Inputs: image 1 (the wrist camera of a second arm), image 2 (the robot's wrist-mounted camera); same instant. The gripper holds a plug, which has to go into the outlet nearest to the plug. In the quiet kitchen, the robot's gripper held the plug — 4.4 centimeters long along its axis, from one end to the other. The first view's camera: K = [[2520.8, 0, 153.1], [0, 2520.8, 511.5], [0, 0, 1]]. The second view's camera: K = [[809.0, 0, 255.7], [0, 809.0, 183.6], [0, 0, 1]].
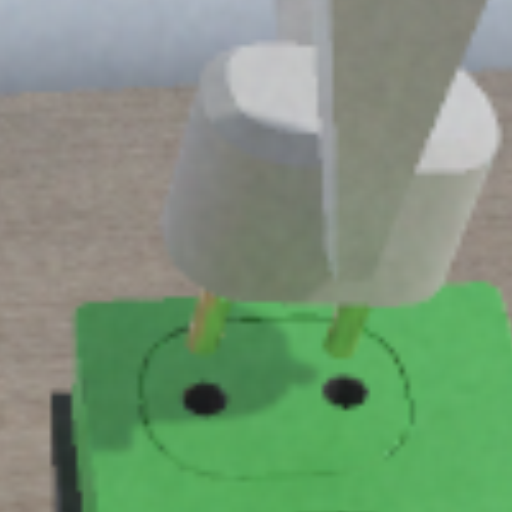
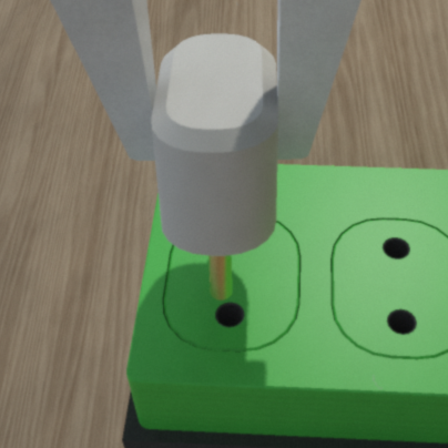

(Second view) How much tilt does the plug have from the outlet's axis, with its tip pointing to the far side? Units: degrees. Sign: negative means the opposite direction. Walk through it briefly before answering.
Tip at x=222, y=260
30 mm back along its center line: x=218, y=144
If it were straight, that would be at x=215, y=162
The difference has a component of 20.0 px to the far side
At about 3.93 px/mm, that's 20.0 / 3.93 = 5.1 mm
Its tail end leans asin(5.1 / 30) = 10° that way, so its tip points to the near side
Answer: -10
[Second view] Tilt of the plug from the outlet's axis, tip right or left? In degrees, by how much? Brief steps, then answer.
Tip at x=222, y=260
30 mm back along its center line: x=218, y=144
If it were straight, that would be at x=215, y=162
The difference has a component of 3.7 px right
At about 5.45 px/mm, that's 3.7 / 5.45 = 0.7 mm
Its tail end leans asin(0.7 / 30) = 1° that way, so its tip points left
Answer: left, 1 deg
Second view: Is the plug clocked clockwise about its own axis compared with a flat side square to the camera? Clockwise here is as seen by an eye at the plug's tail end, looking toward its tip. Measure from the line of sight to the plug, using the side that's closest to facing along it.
yes
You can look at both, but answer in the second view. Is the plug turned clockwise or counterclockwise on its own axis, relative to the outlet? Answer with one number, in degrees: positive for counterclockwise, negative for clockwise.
3
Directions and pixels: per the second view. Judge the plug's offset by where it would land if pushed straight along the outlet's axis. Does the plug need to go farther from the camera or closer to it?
Farther from the camera, by 0.7 mm.
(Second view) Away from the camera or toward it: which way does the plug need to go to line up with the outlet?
away
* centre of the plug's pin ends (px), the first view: x=269, y=348
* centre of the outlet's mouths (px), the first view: x=274, y=395
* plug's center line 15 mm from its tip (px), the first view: x=297, y=267
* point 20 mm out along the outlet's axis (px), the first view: x=285, y=289
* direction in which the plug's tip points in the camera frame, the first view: [-0.20, 0.64, 0.74]
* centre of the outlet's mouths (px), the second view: x=233, y=277
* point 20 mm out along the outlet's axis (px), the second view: x=229, y=218
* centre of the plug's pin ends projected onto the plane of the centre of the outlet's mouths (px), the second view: x=224, y=280
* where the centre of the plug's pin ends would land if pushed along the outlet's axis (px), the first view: x=266, y=385
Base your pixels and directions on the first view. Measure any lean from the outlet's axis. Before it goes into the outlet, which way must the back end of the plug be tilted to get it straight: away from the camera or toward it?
The back end must be tilted 2° toward the camera.
